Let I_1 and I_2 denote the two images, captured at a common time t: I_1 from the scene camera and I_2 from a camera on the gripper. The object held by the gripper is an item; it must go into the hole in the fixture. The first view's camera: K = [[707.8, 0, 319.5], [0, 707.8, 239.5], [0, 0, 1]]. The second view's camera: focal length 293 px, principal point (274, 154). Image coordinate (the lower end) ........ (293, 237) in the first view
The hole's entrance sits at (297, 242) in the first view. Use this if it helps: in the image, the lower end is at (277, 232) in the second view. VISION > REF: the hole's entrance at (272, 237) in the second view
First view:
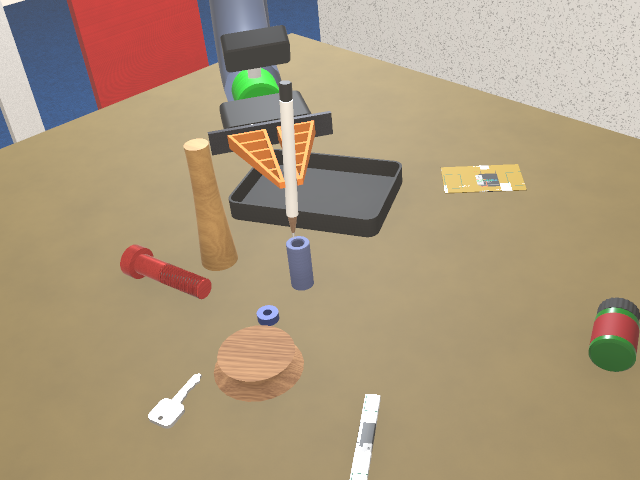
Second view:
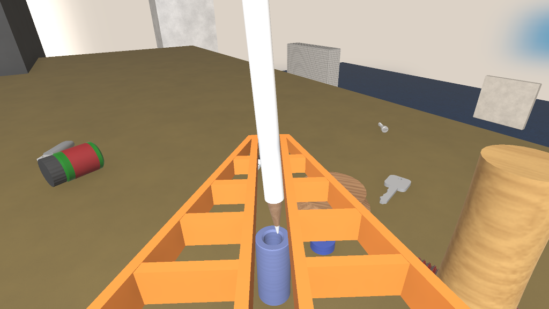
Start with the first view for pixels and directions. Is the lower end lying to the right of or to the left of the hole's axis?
left
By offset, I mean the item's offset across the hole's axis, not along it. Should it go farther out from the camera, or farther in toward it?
Farther in toward the camera, 1.7 mm.
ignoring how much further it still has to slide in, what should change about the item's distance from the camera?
make it closer
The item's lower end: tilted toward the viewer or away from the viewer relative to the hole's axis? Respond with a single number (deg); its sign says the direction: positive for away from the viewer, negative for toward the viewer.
-1
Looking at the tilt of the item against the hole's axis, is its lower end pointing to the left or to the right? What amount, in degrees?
3° left
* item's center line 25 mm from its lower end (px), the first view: (292, 213)
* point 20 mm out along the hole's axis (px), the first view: (295, 224)
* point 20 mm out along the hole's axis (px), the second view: (272, 209)
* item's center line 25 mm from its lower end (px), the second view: (274, 197)
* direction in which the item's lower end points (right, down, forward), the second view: [0.08, 0.88, 0.46]
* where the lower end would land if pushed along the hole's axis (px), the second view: (277, 239)
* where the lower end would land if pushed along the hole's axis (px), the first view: (294, 242)
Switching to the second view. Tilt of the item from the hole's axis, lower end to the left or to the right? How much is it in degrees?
4° right
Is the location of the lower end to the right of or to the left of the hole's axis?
right
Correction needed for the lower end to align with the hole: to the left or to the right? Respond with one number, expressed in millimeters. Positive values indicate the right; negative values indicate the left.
-2.8
